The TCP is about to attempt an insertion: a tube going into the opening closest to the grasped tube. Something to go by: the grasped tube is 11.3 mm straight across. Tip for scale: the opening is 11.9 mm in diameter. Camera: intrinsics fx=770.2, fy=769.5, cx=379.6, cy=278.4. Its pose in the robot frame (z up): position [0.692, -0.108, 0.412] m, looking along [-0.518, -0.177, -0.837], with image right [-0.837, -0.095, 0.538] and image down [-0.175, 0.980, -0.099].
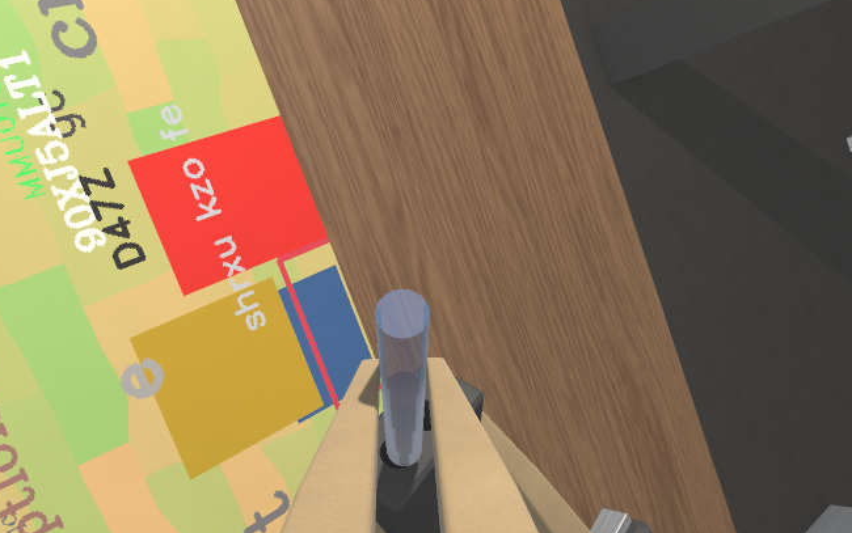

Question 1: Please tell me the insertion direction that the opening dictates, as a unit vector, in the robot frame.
[-0.54, 0.50, -0.68]
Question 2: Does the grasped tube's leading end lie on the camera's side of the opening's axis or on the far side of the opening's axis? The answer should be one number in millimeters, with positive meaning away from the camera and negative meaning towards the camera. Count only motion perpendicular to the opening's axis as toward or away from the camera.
-1
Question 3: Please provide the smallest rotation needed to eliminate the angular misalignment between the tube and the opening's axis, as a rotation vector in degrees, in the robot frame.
[10, 2, -7]
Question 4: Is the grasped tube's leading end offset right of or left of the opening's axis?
right
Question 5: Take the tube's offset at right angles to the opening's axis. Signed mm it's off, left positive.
-2 mm
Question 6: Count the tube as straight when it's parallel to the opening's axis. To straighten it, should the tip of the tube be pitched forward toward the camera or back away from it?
The tip should be pitched forward toward the camera.
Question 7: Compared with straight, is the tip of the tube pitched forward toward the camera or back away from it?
The tip is pitched back away from the camera.
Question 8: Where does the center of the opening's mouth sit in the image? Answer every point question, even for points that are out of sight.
(397, 452)
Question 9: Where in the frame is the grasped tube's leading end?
(404, 449)
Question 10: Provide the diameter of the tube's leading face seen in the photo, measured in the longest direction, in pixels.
32
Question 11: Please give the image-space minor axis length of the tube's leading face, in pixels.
31
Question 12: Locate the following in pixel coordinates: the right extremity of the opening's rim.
(415, 451)
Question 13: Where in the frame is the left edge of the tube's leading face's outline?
(388, 450)
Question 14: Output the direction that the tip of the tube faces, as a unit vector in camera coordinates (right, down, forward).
[0.03, 0.47, 0.88]
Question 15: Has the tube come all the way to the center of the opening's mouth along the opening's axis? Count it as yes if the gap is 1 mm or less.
no
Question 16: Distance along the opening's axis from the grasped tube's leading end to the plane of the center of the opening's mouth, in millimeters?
4 mm
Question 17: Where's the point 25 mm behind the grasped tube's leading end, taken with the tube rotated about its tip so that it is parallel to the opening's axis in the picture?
(402, 409)
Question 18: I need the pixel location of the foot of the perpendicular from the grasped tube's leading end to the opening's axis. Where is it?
(397, 446)
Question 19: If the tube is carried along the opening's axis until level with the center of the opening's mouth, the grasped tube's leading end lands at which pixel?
(404, 455)
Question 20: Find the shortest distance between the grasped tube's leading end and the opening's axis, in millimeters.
3
